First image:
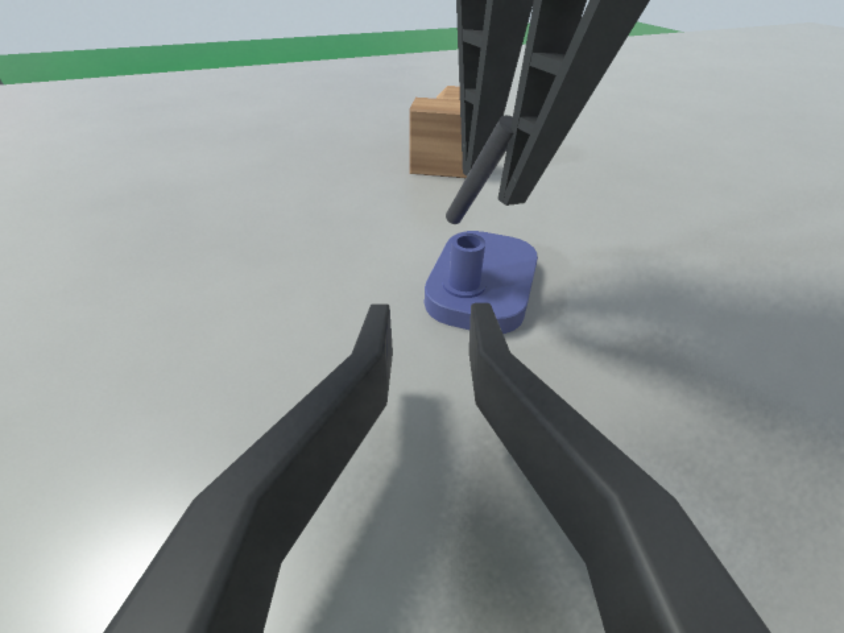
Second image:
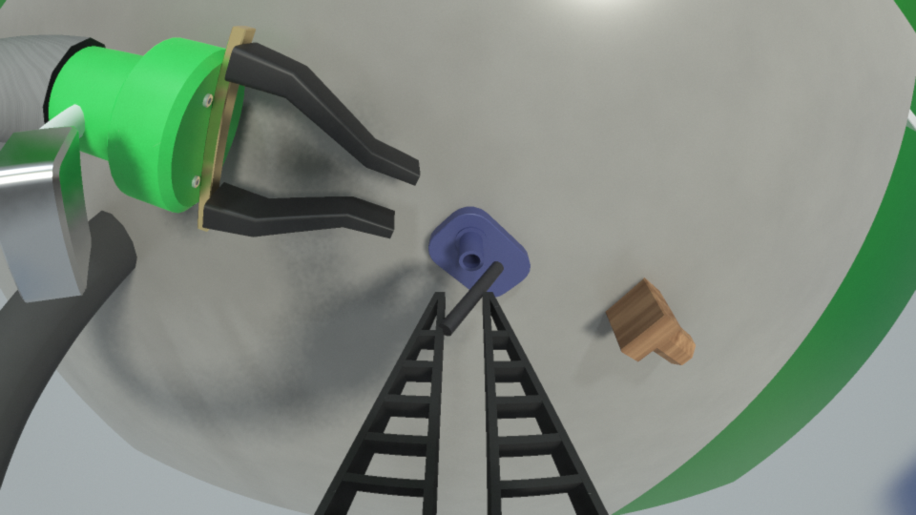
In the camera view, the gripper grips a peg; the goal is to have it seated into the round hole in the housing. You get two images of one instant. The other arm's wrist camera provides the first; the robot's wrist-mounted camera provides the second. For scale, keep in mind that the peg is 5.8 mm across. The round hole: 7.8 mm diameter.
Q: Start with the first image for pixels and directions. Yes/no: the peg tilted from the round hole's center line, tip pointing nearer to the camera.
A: No

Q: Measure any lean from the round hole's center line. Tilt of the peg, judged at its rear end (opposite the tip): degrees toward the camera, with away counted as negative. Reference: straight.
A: 25.2°

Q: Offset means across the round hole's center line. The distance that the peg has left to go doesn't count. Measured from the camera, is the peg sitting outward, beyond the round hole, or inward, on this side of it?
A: Outward

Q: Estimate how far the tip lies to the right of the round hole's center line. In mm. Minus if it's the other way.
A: -5.7

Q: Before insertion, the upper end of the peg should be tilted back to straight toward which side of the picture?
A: Left

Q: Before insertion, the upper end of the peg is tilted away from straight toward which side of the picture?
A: Right
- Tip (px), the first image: (453, 217)
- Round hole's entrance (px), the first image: (468, 242)
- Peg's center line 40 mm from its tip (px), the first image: (505, 131)
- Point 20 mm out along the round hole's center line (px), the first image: (474, 183)
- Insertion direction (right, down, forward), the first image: [-0.02, 0.74, 0.67]
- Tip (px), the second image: (497, 266)
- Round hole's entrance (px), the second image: (471, 261)
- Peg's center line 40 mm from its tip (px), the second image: (448, 325)
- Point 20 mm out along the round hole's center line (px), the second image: (472, 290)
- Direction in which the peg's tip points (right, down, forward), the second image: [0.52, -0.51, 0.68]
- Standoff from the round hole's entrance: 3.1 mm
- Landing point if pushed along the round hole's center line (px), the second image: (497, 262)
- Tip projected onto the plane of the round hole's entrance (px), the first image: (452, 225)
